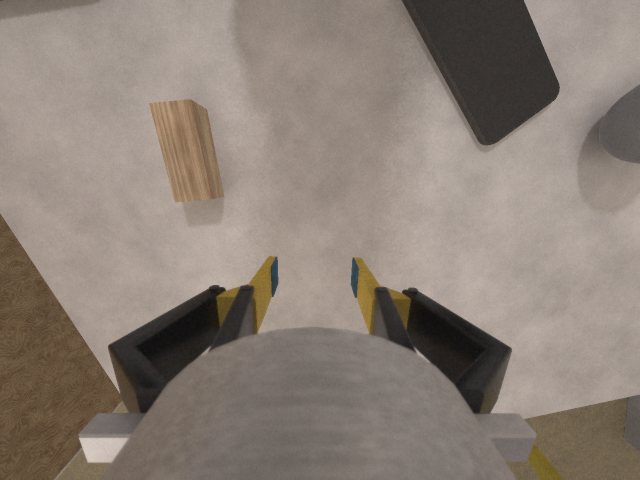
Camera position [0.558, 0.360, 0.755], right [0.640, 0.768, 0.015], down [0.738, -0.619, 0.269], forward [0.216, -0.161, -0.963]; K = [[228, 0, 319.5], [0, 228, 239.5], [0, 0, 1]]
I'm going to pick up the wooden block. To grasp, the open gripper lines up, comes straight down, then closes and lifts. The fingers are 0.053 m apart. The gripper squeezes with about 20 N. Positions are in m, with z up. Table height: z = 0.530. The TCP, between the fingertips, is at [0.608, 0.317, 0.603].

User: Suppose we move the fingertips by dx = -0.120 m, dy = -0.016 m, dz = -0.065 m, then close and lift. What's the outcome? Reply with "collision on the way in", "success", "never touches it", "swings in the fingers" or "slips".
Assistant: collision on the way in

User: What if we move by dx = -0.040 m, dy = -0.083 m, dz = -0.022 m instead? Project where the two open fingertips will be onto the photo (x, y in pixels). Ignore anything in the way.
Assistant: [175, 284] and [239, 285]

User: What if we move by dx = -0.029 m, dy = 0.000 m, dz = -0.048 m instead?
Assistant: [264, 225] and [323, 226]
